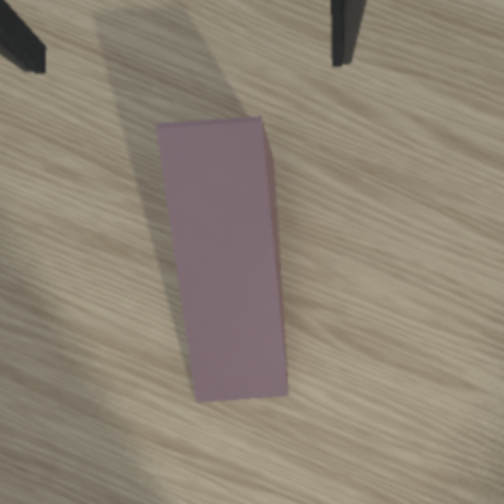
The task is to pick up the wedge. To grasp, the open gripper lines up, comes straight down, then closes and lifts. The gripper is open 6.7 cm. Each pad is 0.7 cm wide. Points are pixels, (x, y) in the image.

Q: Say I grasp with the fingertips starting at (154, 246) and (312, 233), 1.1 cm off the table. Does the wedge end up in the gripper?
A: Yes
